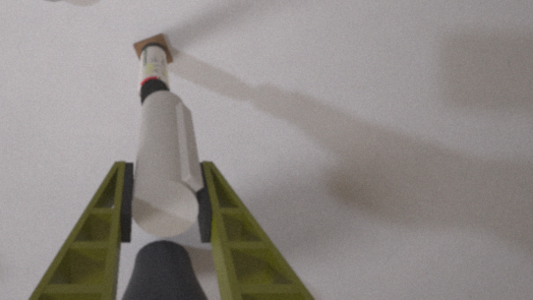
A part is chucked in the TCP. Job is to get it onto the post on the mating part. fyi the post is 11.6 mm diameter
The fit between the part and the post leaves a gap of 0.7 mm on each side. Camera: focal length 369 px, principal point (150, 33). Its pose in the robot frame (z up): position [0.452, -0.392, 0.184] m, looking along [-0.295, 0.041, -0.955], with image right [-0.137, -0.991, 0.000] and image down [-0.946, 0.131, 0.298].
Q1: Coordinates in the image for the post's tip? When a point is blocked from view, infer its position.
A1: (154, 109)
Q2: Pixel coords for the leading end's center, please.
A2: (163, 110)
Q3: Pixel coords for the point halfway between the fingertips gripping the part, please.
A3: (163, 175)
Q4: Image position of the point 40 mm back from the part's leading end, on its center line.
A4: (164, 182)
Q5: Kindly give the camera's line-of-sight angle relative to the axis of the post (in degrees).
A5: 29 degrees
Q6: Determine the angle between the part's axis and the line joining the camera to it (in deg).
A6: 27 degrees
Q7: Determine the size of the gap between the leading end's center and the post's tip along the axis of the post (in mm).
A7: 3.1 mm
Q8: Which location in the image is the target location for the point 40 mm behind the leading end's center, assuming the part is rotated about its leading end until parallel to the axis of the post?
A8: (168, 187)
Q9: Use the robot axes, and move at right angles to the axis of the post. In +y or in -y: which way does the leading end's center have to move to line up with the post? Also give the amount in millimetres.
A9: +y, 3.3 mm
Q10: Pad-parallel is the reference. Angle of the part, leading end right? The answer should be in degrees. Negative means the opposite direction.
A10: +2
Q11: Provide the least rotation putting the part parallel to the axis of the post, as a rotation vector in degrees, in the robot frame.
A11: [1, -2, 0]
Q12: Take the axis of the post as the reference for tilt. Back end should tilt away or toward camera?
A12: away
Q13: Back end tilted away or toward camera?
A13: toward
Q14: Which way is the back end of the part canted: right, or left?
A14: It's canted left.
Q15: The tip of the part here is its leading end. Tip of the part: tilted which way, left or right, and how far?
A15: 2° to the right
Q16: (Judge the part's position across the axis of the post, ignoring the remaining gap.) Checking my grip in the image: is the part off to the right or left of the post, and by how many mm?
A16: Right, 3.2 mm
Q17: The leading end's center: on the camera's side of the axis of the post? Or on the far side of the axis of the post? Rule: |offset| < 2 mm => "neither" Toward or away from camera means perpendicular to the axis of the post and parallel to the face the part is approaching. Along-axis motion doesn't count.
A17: neither
